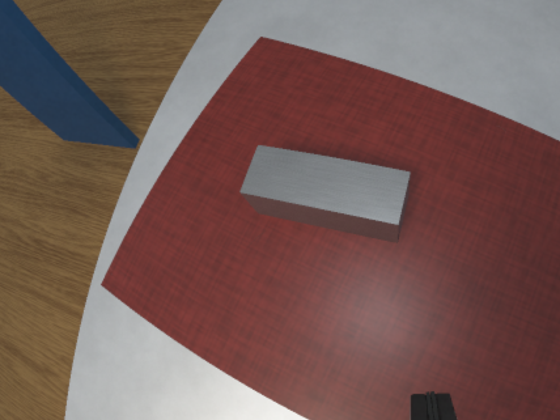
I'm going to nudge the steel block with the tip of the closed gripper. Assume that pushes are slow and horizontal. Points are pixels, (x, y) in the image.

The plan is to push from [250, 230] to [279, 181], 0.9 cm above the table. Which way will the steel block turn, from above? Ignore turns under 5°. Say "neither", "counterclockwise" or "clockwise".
clockwise
